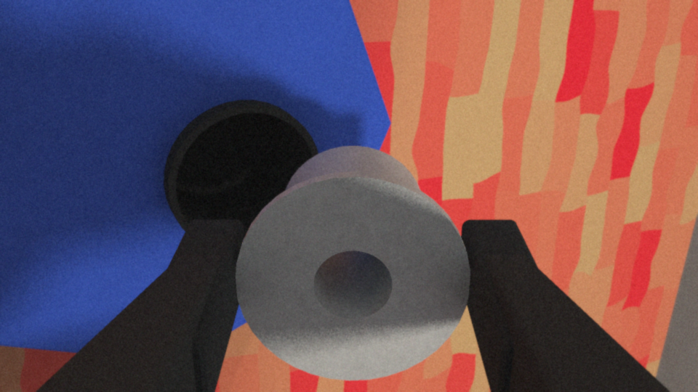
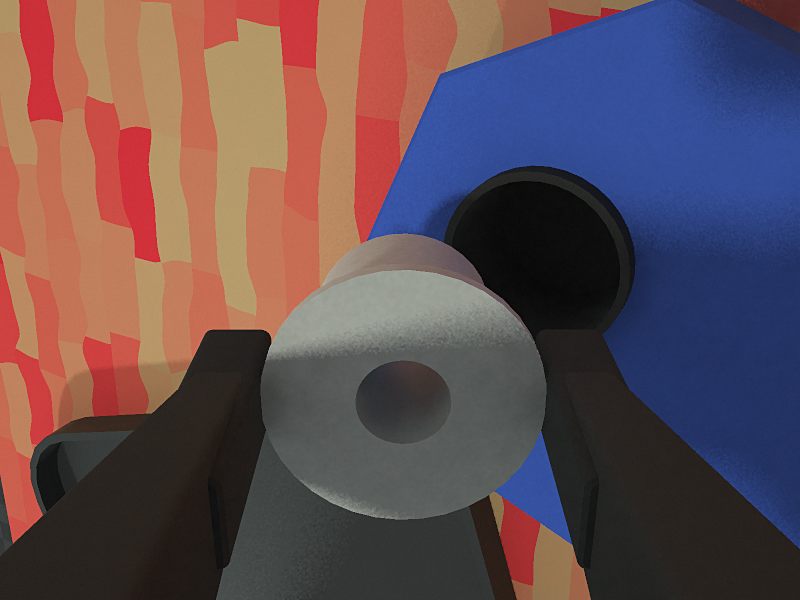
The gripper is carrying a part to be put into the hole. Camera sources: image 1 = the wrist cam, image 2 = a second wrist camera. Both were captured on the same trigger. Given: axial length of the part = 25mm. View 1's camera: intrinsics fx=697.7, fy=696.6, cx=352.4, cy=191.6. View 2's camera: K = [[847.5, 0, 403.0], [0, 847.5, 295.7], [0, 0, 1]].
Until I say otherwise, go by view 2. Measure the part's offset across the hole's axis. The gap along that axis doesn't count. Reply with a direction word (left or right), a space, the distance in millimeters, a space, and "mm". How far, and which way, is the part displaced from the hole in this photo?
left 11.7 mm

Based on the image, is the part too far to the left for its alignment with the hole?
Yes

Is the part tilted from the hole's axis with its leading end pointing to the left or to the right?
Left

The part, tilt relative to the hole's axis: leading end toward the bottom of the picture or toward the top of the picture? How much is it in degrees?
Up, 1°
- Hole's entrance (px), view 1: [248, 181]
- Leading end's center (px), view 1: [352, 212]
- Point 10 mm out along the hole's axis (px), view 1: [264, 201]
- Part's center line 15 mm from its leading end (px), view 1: [352, 253]
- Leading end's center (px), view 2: [403, 315]
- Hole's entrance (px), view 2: [531, 266]
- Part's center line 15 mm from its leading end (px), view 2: [403, 364]
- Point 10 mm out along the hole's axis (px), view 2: [512, 287]
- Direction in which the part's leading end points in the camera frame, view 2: [0.00, -0.40, 0.92]
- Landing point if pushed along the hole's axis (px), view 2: [464, 263]
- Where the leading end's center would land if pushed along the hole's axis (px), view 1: [302, 166]

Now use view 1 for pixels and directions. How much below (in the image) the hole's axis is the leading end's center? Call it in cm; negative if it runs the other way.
-0.13

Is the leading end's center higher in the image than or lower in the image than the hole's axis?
Higher

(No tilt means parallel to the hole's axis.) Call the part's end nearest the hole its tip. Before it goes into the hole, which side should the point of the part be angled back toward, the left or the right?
It should be angled back toward the left.

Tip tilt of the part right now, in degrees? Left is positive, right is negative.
-25°
